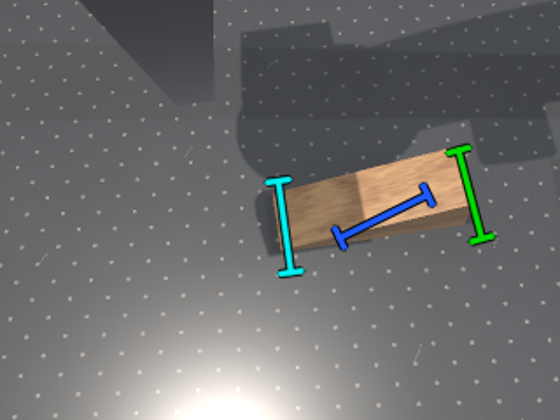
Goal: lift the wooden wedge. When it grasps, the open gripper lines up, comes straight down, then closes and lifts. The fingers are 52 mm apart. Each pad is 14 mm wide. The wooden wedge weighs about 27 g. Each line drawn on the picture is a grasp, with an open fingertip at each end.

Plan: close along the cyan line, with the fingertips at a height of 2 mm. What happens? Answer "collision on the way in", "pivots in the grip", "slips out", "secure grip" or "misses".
secure grip
